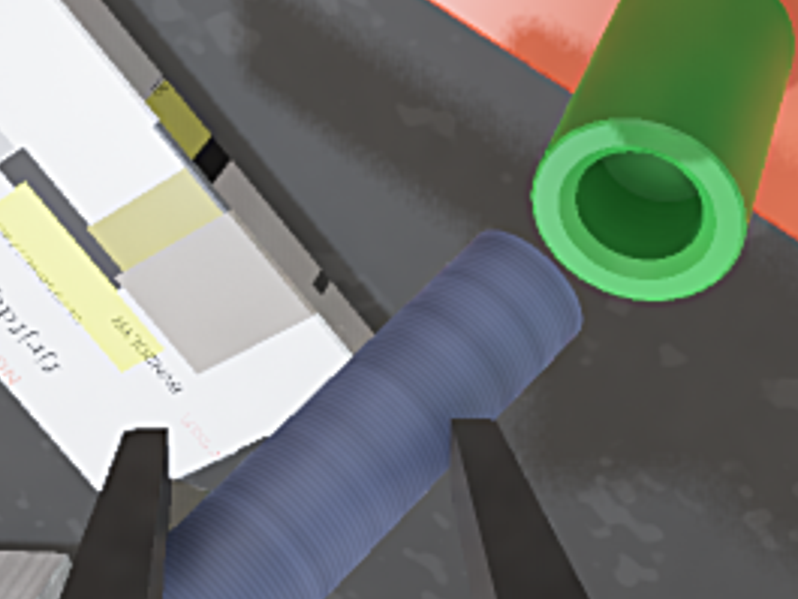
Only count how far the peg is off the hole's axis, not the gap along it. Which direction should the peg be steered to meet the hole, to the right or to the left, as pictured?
It should be steered to the right.
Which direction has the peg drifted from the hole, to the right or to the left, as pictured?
It has drifted to the left.
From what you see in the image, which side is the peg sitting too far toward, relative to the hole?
The left
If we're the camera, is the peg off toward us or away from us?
toward us
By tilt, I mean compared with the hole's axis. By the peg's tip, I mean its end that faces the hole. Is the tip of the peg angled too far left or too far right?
Too far right
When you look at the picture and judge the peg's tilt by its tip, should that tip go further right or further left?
The tip should go further left.
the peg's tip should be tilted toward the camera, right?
no
